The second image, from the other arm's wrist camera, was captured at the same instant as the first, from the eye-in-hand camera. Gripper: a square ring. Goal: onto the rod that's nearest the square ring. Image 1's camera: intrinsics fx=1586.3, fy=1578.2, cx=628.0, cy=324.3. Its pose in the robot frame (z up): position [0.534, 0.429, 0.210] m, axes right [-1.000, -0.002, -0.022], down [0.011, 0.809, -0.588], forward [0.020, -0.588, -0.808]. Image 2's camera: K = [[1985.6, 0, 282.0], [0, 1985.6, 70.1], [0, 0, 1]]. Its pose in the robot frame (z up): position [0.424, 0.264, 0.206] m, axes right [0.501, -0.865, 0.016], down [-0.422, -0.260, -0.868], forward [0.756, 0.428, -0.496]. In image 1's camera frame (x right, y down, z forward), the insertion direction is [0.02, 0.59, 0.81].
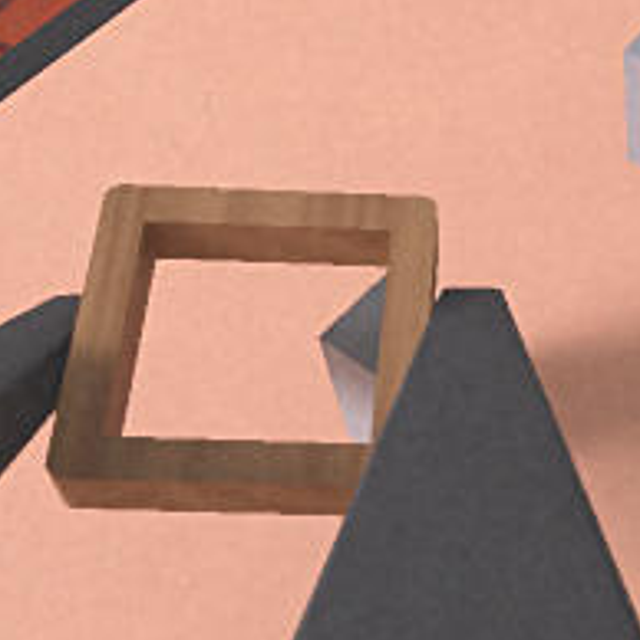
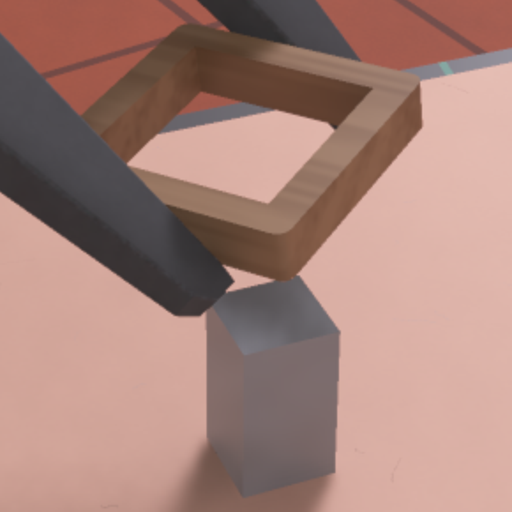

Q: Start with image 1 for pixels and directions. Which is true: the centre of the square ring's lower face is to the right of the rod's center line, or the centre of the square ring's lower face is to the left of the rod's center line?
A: left
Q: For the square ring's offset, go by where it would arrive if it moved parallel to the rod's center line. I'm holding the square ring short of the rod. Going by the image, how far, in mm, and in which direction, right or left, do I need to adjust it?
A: 12.0 mm, right
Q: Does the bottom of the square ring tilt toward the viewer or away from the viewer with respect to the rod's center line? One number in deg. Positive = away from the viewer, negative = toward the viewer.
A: 5
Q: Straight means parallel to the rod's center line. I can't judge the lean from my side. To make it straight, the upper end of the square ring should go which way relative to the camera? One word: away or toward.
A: away
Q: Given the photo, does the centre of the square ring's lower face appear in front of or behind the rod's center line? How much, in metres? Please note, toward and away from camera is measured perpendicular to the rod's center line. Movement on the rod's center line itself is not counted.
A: in front, 0.0062 m
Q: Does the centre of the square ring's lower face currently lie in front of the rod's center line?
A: yes
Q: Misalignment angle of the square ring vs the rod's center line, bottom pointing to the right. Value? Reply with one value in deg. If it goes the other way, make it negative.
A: -4
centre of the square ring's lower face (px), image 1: (261, 363)
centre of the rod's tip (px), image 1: (392, 327)
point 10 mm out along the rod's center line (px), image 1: (376, 262)
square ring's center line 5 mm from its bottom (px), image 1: (254, 332)
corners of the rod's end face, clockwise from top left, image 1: (317, 337), (389, 269), (467, 318), (396, 389)
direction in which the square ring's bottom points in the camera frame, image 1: [-0.07, 0.54, 0.84]
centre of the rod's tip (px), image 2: (272, 314)
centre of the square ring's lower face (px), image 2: (235, 167)
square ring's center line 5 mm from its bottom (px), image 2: (230, 126)
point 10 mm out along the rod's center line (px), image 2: (273, 228)
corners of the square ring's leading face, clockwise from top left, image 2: (35, 212), (189, 66), (427, 123), (289, 286)
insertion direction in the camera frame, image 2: [-0.02, 0.87, 0.50]
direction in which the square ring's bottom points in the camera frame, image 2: [0.08, 0.84, 0.53]
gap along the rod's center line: 0.0086 m
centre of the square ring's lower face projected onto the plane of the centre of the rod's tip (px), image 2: (234, 237)
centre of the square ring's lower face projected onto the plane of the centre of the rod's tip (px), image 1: (281, 416)
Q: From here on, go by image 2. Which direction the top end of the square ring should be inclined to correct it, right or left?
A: It should be inclined to the right.
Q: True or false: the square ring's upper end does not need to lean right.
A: false
